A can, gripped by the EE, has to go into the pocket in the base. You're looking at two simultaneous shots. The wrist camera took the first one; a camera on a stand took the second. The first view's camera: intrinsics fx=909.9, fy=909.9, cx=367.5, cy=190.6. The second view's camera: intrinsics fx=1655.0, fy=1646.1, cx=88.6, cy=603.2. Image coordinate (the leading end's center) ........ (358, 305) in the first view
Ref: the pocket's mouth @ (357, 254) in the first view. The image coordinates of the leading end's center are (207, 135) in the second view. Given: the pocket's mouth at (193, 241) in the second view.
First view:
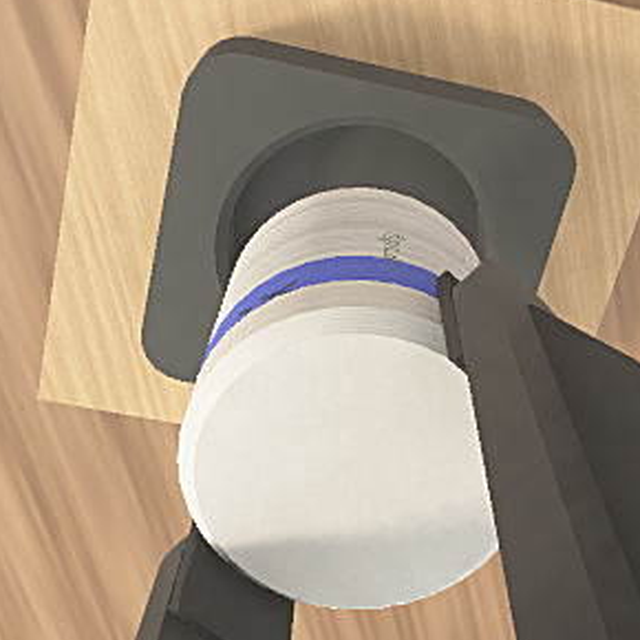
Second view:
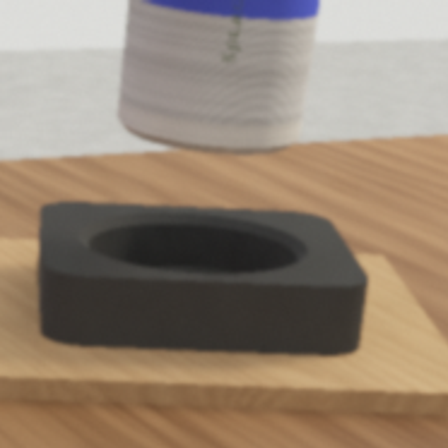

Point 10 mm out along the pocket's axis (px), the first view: (359, 279)
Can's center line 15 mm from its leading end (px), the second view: (216, 60)
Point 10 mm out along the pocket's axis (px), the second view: (196, 195)
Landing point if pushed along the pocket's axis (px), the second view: (197, 243)
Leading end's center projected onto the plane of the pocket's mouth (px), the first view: (355, 243)

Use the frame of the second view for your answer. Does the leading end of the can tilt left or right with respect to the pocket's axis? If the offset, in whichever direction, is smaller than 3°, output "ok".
ok

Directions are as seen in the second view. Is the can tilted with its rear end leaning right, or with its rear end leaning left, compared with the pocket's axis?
Right

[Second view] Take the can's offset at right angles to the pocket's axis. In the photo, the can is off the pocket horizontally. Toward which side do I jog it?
The left side

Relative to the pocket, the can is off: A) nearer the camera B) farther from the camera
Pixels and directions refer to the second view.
A

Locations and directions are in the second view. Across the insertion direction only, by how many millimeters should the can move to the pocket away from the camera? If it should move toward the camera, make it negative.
+1.8 mm

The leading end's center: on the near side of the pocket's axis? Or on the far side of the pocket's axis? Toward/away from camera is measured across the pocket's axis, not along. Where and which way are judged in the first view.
Near side

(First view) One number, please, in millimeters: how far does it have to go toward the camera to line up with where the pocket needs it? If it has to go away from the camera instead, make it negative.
-2.0 mm
